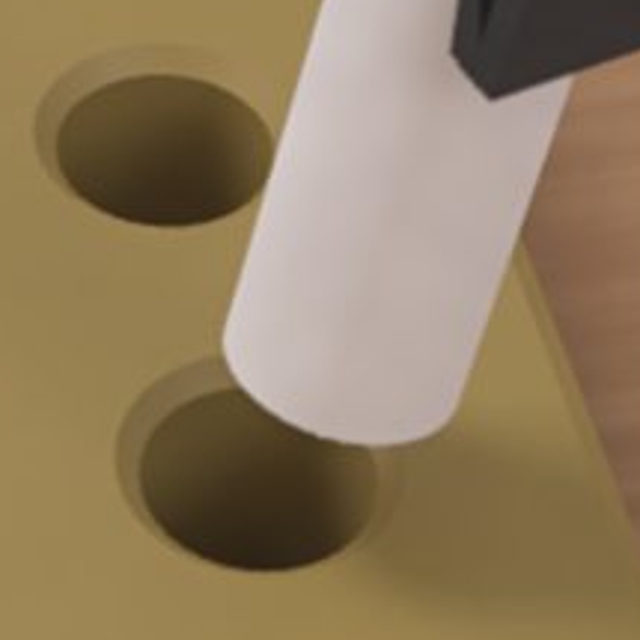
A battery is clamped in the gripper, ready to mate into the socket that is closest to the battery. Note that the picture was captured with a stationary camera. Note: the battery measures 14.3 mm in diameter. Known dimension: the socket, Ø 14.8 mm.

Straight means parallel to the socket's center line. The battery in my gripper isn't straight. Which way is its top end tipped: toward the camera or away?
Away from the camera.

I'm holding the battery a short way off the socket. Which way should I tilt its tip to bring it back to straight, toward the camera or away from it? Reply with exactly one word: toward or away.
away

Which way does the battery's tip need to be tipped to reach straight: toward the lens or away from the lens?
Away from the lens, by 10°.

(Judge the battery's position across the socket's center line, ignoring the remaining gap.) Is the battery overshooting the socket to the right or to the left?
right

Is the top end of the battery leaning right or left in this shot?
Right.
